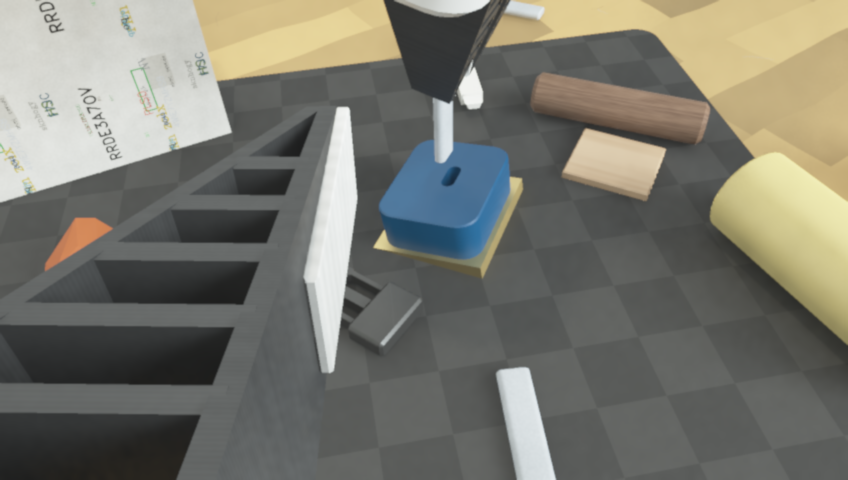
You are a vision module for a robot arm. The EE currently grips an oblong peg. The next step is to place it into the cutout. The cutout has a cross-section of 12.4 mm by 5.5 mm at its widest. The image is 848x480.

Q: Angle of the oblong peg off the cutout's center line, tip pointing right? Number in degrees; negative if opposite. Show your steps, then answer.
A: Tip at [443, 155]
20 mm back along its center line: [443, 110]
If it were straight, that would be at [436, 111]
The difference has a component of 6.5 px right
At about 2.78 px/mm, that's 6.5 / 2.78 = 2.3 mm
Its rear end leans asin(2.3 / 20) = 7° that way, so its tip points left
Answer: -7

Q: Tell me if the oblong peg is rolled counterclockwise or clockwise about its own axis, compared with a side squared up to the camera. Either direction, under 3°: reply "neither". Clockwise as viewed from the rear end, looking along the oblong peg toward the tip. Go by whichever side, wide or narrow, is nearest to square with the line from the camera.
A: Clockwise

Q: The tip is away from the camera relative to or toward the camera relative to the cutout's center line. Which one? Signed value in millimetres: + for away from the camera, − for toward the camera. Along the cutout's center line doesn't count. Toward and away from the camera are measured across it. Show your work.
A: Tip at [443, 155], cutout at [451, 176]
Gap along the axis ≈ 11.0 mm
Pushed straight in, it lands at [447, 178]
Its miss has a component of 1.4 px toward the camera
Scale that way ≈ 1.59 px/mm
Offset = 1.4 / 1.59 = 0.9 mm
Answer: -0.9

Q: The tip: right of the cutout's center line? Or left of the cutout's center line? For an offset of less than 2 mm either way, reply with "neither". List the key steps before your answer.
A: Tip at [443, 155], cutout at [451, 176]
Gap along the axis ≈ 11.0 mm
Pushed straight in, it lands at [447, 178]
Its miss has a component of 3.9 px left
Scale that way ≈ 2.56 px/mm
Offset = 3.9 / 2.56 = 1.5 mm
Answer: neither
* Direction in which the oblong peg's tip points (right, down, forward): [0.03, 0.73, 0.68]
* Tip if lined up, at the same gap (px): [447, 153]
